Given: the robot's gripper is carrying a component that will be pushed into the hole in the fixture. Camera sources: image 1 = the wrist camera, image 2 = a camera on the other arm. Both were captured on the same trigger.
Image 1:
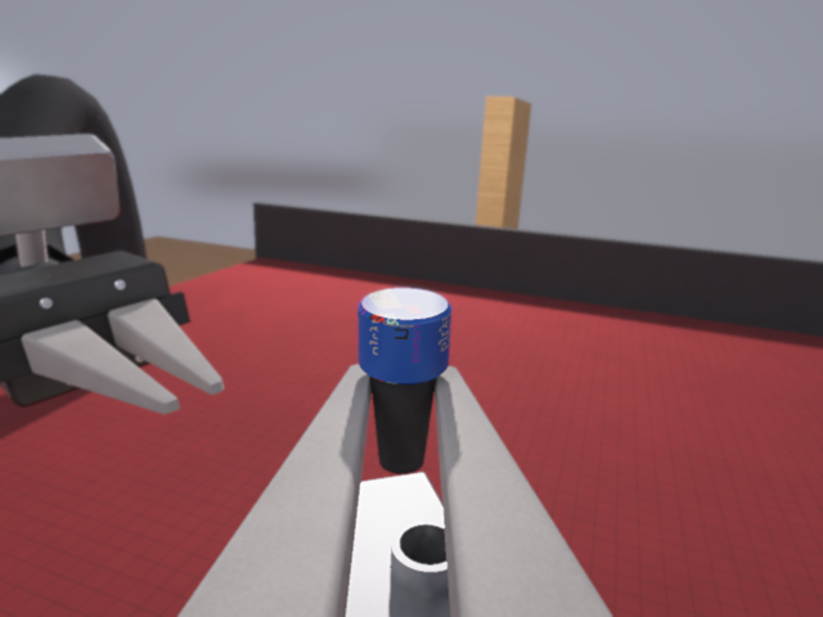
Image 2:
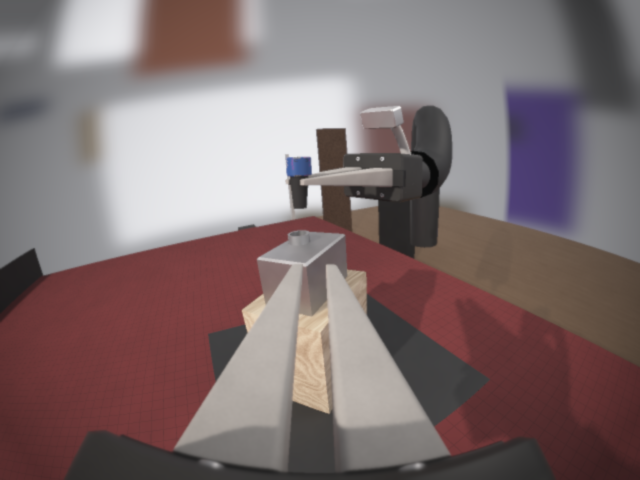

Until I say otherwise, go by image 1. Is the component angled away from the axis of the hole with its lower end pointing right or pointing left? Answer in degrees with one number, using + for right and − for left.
1
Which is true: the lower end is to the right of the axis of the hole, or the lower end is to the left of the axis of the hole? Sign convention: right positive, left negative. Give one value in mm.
-8.5
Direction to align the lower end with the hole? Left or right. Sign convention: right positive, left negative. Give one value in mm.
8.5
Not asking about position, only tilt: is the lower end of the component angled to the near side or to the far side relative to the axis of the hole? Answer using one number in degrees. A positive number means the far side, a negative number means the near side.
4
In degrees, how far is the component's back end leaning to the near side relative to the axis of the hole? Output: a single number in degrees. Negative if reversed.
4
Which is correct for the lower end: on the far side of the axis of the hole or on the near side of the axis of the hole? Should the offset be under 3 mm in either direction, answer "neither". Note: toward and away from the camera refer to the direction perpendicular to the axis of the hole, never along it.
neither
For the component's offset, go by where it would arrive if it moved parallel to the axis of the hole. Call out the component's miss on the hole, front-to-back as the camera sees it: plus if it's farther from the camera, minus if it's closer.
+1.4 mm
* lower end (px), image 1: (401, 460)
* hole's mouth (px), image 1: (427, 543)
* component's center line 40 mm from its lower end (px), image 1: (404, 321)
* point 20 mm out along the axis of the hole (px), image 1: (432, 482)
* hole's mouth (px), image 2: (298, 233)
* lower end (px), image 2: (300, 207)
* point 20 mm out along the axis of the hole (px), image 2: (296, 212)
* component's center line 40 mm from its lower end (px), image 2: (298, 162)
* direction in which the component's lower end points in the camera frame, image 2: [0.02, 0.96, 0.28]
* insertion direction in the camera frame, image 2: [0.08, 0.95, 0.31]
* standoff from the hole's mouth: 25.5 mm
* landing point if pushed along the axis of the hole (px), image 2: (303, 235)
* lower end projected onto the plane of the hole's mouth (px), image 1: (397, 538)
